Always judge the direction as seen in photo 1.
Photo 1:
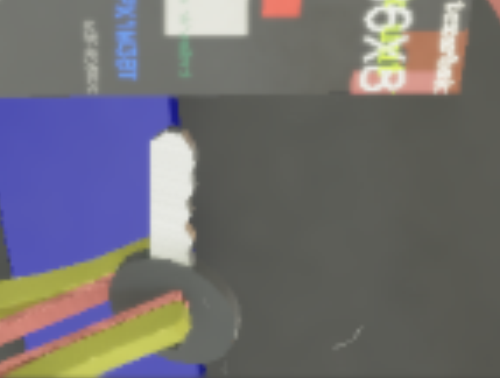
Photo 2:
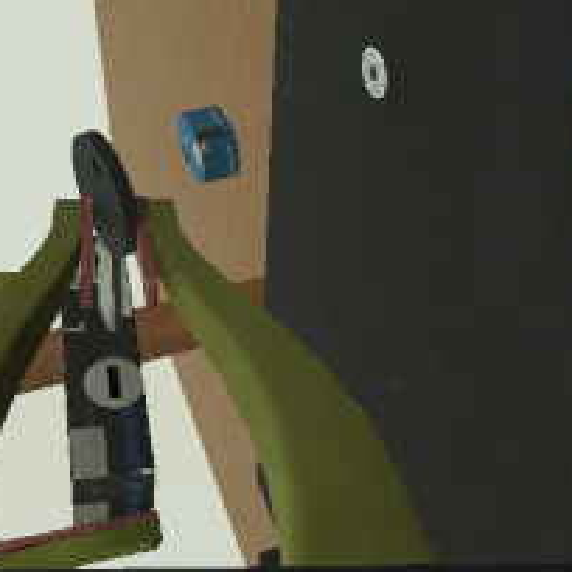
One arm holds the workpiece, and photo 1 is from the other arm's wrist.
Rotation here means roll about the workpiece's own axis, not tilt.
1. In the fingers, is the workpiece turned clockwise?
Yes

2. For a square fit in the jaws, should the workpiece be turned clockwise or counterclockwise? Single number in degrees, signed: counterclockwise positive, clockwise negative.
25.0
